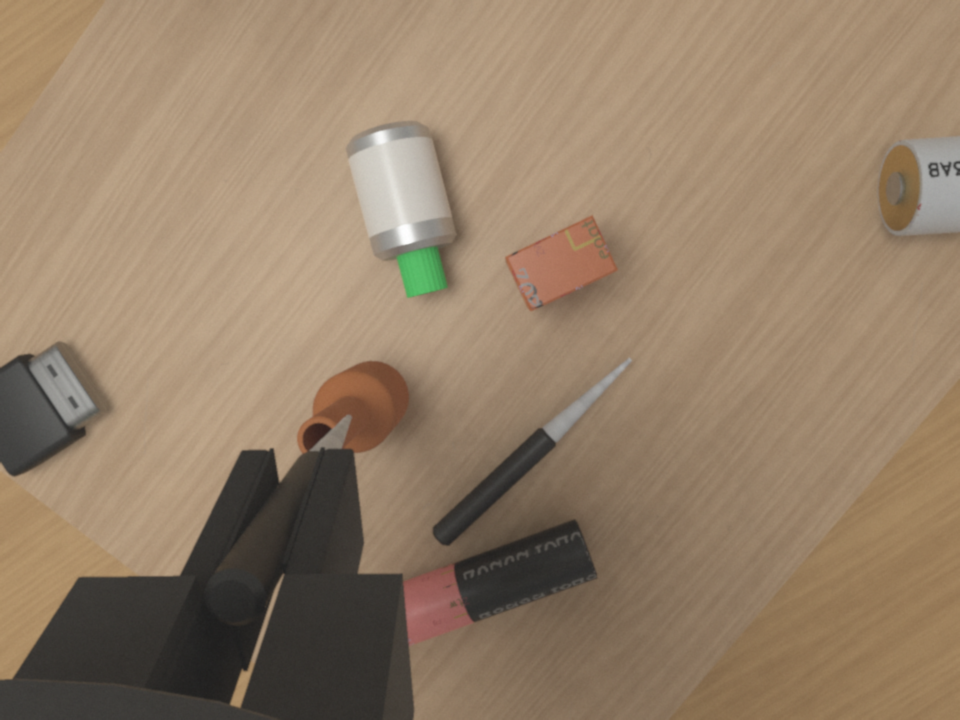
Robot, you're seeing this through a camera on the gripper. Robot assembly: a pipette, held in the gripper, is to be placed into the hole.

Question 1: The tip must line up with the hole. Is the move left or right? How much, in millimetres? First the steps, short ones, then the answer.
Tip at [348, 417], hole at [319, 439]
Gap along the axis ≈ 1.2 mm
Pushed straight in, it lands at [349, 416]
Its miss has a component of 30.9 px right
Scale that way ≈ 4.53 px/mm
Offset = 30.9 / 4.53 = 6.8 mm
So: left, 6.8 mm

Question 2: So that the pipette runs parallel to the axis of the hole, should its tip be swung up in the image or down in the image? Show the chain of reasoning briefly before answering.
Tip at [348, 417]
50 mm back along its center line: [292, 506]
If it were straight, that would be at [284, 469]
The difference has a component of 37.9 px down in the image
At about 6.31 px/mm, that's 37.9 / 6.31 = 6.0 mm
Its back end leans asin(6.0 / 50) = 7° that way, so its tip points up in the image
So: down

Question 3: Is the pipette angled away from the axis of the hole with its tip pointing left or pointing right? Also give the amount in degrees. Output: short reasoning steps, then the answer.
Tip at [348, 417]
50 mm back along its center line: [292, 506]
If it were straight, that would be at [284, 469]
The difference has a component of 6.4 px right
At about 6.37 px/mm, that's 6.4 / 6.37 = 1.0 mm
Its back end leans asin(1.0 / 50) = 1° that way, so its tip points left
So: left, 1°

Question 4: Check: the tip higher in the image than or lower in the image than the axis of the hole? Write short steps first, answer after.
Tip at [348, 417], hole at [319, 439]
Gap along the axis ≈ 1.2 mm
Pushed straight in, it lands at [349, 416]
Its miss has a component of 23.2 px up in the image
Scale that way ≈ 4.51 px/mm
Offset = 23.2 / 4.51 = 5.1 mm
So: higher
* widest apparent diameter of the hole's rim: 34 px
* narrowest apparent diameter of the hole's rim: 33 px
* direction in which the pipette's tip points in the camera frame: [0.02, -0.21, 0.98]
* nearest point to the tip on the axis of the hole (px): [317, 440]
